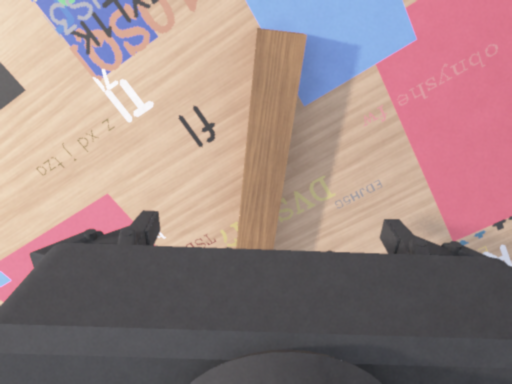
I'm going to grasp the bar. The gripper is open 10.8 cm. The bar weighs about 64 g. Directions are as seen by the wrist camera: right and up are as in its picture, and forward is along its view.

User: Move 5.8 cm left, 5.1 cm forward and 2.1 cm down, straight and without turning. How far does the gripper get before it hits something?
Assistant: All the way
